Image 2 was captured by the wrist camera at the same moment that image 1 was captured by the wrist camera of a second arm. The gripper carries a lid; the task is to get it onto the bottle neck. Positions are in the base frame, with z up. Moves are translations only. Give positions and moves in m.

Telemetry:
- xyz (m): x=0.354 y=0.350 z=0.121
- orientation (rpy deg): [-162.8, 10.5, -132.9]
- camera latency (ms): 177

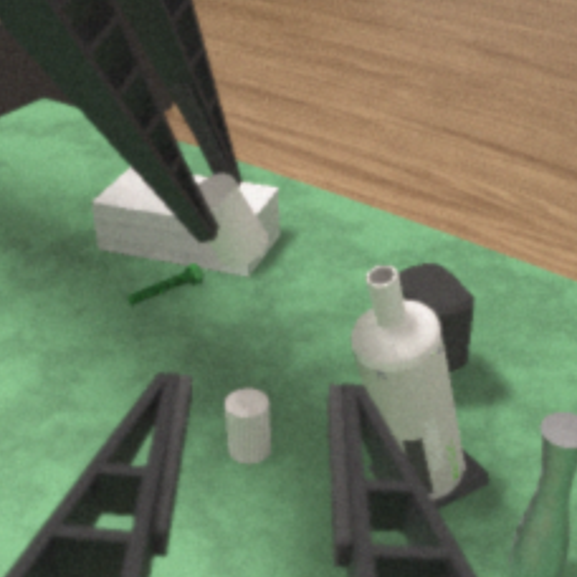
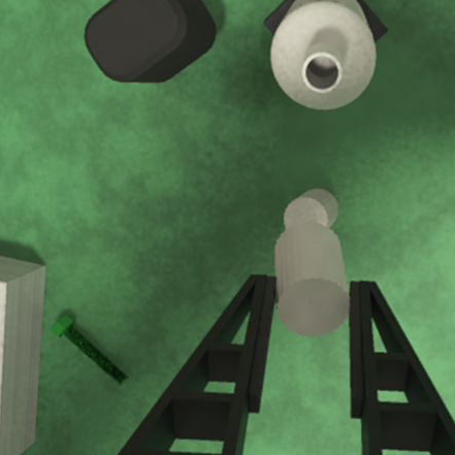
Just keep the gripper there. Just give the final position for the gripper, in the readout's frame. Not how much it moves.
x=0.354 y=0.350 z=0.121
